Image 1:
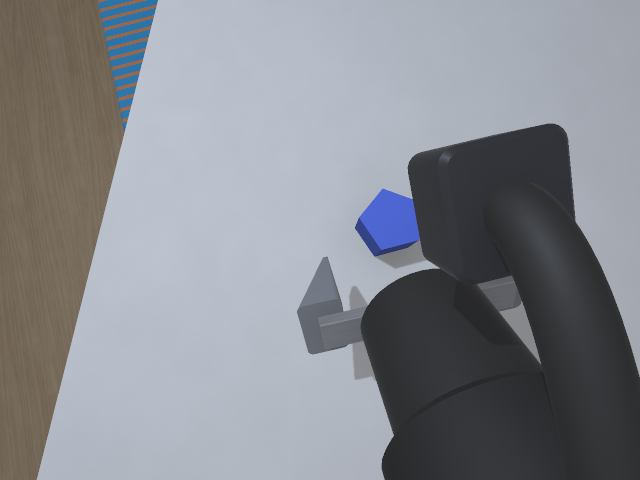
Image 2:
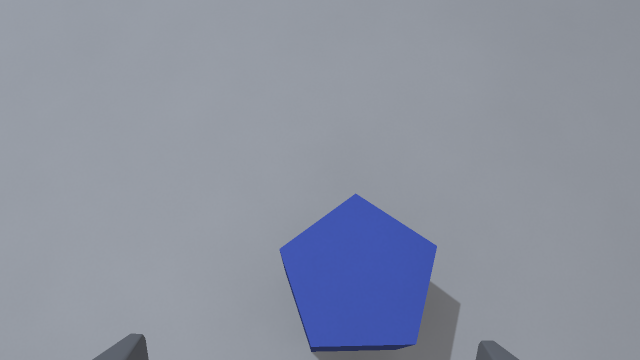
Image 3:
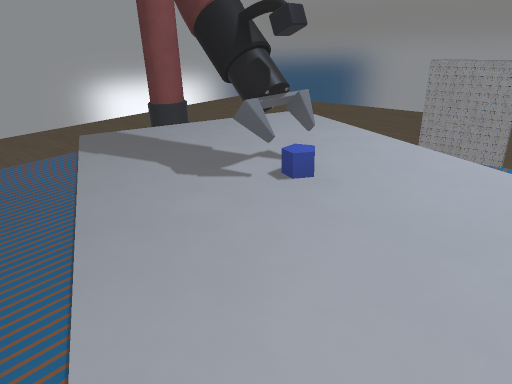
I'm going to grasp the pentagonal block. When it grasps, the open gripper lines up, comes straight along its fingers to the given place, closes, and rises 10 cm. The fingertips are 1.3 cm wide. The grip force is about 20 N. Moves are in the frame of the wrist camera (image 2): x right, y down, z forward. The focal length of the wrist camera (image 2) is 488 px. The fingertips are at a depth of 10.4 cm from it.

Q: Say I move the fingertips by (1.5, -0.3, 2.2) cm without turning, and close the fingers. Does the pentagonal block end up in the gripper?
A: Yes

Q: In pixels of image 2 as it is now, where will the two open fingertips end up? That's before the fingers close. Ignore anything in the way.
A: (235, 312) and (505, 317)

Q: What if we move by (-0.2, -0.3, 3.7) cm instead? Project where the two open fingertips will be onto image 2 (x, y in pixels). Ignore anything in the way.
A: (185, 298) and (427, 303)
